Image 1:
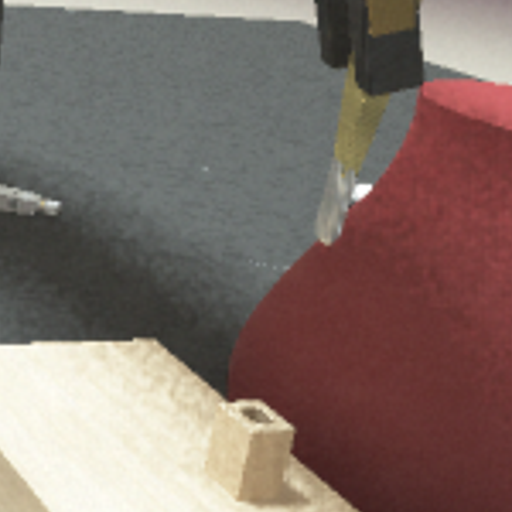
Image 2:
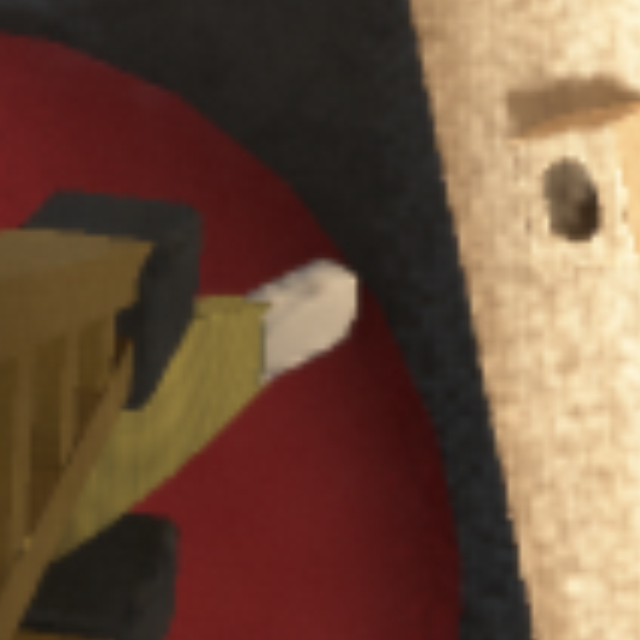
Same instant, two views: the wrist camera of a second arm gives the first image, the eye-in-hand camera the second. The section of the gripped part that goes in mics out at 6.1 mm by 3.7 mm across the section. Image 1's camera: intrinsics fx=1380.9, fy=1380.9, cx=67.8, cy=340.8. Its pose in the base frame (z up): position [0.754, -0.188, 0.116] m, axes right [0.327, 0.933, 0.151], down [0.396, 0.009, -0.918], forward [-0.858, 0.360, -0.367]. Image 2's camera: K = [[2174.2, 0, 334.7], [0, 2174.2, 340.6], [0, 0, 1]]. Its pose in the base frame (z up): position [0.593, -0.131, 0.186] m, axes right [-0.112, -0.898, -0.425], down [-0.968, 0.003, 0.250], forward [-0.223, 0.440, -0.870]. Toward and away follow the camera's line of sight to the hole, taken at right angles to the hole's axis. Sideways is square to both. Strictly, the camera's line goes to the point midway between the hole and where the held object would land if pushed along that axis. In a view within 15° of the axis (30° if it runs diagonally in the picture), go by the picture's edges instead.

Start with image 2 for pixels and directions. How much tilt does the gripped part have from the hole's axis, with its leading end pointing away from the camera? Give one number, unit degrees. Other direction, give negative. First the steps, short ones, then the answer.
If it were straight, the gripped part would be seen about 29° from end-on
It's seen about 32° from end-on
Its rear end leans 32 - 29 = 3° away from the camera, so its leading end points towards the camera
Final answer: -3
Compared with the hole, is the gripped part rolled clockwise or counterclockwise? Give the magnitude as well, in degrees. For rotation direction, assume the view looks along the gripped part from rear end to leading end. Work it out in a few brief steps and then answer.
Across its leading end, its midline runs from (338, 321) to (343, 269)
Matched to the hole, that would run from (346, 322) to (335, 269)
So it's rolled about 18° clockwise
Final answer: clockwise, 18°
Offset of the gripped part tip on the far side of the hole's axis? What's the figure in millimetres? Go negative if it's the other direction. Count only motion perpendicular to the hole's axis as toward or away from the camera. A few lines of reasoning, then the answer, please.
Image 2: leading end at (340, 295), hole at (571, 202)
Image 1: leading end at (324, 240), hole at (256, 414)
Let g be the gap along the axis, d the offset away from image 2's camera, and s the offset downward in image 2
s ≈ -2.4 mm
In image 2 it looks 17.1 mm out along the axis: 0.38 g + 0.92 d + 0.02 s = 17.1
In image 1 it looks 31.2 mm out along the axis: 0.92 g + 0.33 d + 0.21 s = 31.2
Solving: g = 32.6 mm, d = 5.2 mm
Final answer: +5.2
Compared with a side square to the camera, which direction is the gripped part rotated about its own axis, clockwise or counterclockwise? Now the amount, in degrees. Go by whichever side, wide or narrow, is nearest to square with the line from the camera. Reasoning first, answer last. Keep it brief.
Across its leading end, its midline runs from (338, 321) to (343, 269)
Square to the camera, that would run from (353, 320) to (328, 271)
So it's rolled about 36° clockwise
Final answer: clockwise, 36°
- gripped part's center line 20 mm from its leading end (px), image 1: (357, 125)
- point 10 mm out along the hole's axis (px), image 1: (268, 363)
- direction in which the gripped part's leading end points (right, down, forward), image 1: [-0.20, 0.92, 0.34]
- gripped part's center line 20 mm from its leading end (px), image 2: (190, 371)
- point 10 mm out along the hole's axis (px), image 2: (528, 226)
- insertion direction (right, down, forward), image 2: [0.43, -0.25, 0.87]
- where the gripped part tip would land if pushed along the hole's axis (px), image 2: (506, 205)
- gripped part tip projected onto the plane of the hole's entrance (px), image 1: (284, 414)
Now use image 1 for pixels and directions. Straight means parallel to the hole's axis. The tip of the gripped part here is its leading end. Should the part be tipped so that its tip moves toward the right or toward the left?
Its tip should move toward the right.
